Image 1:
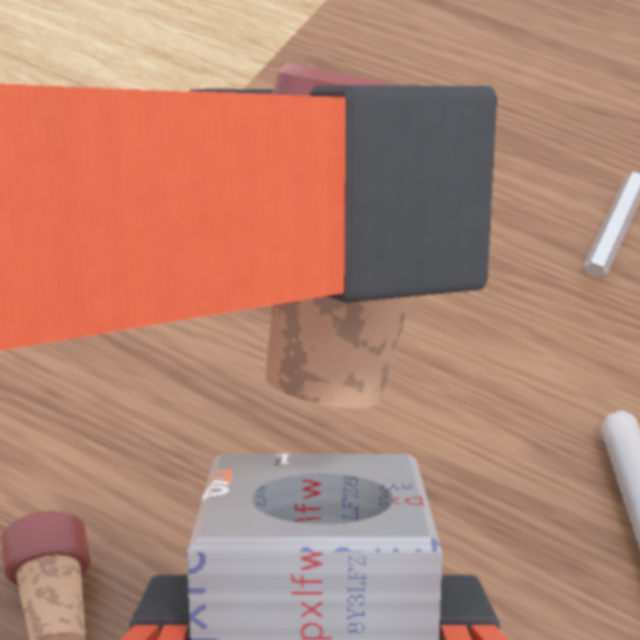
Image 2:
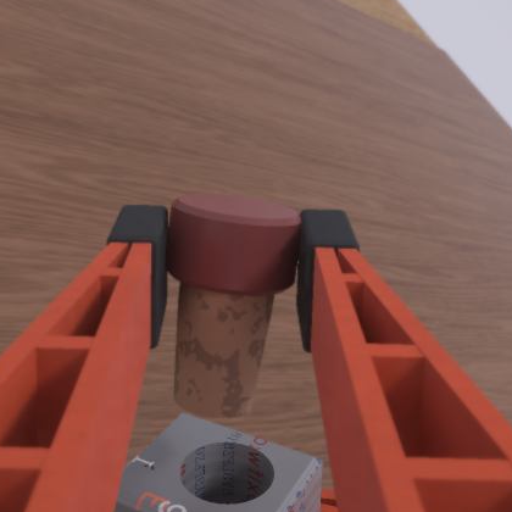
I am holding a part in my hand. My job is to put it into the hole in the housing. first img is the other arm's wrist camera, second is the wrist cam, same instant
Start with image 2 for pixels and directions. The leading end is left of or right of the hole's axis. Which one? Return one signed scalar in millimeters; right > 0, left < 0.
-2.7

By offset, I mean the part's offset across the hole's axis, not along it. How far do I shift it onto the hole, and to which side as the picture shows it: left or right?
2.7 mm to the right

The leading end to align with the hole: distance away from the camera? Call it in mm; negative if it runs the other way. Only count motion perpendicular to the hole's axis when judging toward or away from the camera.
-1.6

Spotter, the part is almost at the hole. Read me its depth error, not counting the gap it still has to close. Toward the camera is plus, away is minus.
-1.6 mm

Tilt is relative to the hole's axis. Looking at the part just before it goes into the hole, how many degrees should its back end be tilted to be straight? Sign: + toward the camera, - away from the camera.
+9°

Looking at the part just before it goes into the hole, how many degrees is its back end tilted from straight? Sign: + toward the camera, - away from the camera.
-9°

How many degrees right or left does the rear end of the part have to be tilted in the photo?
6° left.
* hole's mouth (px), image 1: (322, 497)
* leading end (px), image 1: (323, 387)
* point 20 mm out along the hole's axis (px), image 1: (322, 327)
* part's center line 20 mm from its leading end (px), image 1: (357, 214)
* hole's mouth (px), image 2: (226, 471)
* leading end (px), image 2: (212, 400)
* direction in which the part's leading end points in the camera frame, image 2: [-0.13, 0.99, 0.02]
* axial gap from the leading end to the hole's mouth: 12.3 mm
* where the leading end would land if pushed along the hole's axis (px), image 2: (211, 465)
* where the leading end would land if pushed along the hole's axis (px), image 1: (323, 487)
